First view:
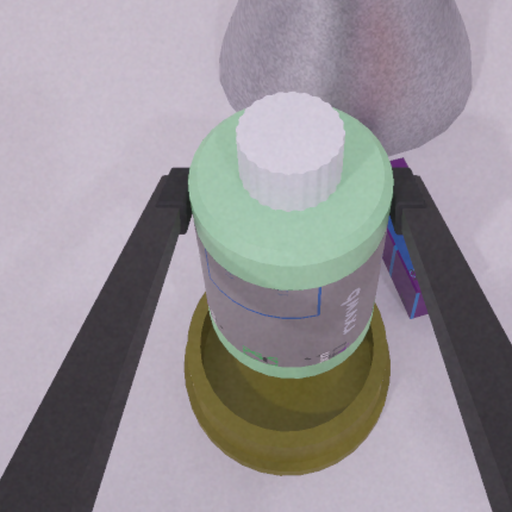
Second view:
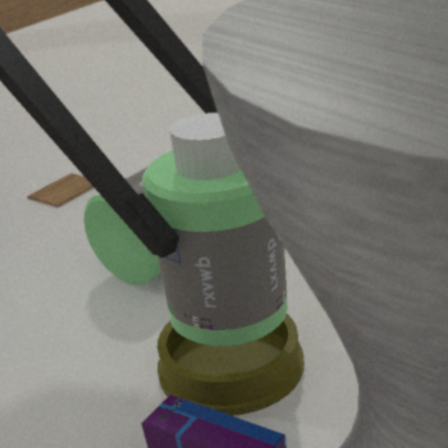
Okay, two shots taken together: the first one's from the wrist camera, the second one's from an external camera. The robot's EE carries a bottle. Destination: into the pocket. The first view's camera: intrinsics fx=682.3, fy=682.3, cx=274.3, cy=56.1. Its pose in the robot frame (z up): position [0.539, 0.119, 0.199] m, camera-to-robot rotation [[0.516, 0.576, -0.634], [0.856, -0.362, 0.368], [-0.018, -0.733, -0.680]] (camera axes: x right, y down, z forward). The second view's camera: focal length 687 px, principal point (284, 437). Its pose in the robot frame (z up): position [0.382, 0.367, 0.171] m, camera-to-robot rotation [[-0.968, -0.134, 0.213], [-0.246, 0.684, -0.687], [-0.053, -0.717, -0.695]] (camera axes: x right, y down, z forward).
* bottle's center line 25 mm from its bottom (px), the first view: (290, 247)
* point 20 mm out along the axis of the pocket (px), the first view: (286, 302)
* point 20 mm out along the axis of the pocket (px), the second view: (221, 292)
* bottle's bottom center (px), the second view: (229, 314)
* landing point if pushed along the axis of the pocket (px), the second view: (233, 343)
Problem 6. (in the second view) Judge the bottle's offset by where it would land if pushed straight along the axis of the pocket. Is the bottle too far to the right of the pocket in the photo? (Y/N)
Y
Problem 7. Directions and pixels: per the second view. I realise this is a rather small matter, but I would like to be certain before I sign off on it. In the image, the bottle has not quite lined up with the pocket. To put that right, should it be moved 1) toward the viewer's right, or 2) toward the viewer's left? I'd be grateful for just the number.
2
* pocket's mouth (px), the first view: (286, 338)
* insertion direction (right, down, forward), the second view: [0.05, 0.72, 0.69]
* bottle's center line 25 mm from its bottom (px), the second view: (221, 253)
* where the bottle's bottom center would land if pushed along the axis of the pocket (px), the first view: (290, 321)
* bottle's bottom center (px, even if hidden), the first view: (290, 298)
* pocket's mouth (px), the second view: (227, 337)
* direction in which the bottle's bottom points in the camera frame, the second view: [0.05, 0.72, 0.69]
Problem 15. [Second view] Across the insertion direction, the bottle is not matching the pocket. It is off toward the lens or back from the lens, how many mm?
Toward the lens, 5 mm.
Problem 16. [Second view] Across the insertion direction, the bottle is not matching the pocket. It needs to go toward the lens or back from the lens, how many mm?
Back from the lens, 5 mm.
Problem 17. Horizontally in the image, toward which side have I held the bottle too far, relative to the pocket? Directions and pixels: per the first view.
The right.
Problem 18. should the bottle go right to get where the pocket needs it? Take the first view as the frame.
no
